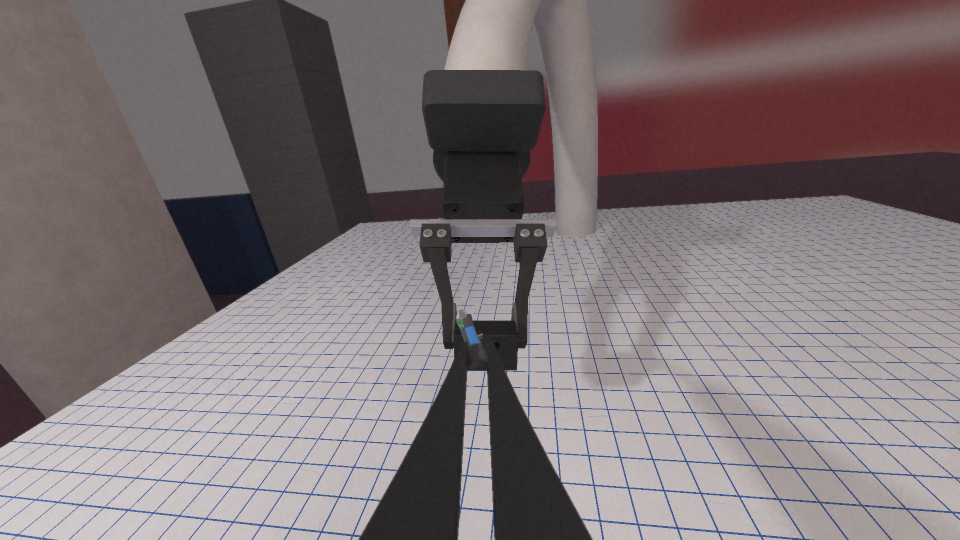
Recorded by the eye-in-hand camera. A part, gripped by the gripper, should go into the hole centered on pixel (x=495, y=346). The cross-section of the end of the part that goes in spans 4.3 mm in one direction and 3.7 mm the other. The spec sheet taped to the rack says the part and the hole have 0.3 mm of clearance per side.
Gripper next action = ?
Swing the part's tail end 9° left and 5° to the far side, pivoting on its leading end. Roll it 22° clockwise, as seen from its tail end. Move the part 15.0 mm right and 20.0 mm to the far side. Then slide it straight in.
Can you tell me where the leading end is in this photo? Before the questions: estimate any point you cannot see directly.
x=461, y=312
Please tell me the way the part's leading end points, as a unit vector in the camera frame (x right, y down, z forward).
[-0.17, -0.20, 0.96]
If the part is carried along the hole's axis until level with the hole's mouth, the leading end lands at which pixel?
x=462, y=308
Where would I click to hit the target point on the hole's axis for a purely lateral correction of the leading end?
x=496, y=351
